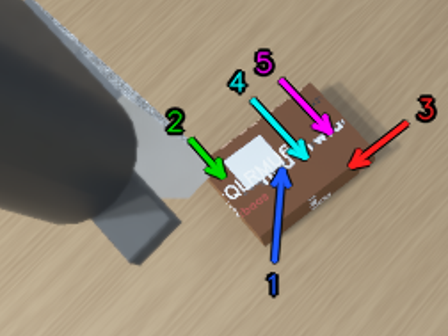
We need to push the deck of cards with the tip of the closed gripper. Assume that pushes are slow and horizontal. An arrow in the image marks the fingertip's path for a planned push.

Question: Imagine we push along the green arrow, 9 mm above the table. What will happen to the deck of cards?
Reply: It slides, and turns counterclockwise by about 15° (seen from above).
